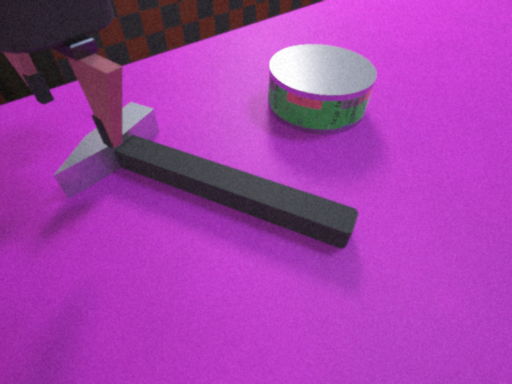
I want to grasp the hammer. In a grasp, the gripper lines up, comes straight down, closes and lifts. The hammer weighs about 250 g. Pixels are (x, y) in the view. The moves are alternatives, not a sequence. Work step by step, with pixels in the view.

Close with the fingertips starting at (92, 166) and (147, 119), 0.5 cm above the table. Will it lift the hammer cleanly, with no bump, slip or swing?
Way in: a finger hits the hammer at (77, 147).
Answer: No

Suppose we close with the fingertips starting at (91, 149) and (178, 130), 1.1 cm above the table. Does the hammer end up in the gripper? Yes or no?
Way in: a finger hits the hammer at (85, 141).
Answer: No

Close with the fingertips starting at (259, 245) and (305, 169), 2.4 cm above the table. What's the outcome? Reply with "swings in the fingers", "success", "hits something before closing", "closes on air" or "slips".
Way in: clear.
Between the pads: nothing. They close 0.8 cm short of it.
Answer: closes on air

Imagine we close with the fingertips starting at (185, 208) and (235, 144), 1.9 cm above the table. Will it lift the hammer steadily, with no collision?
Way in: clear.
Between the pads: nothing. They close 0.3 cm short of it.
Answer: No.
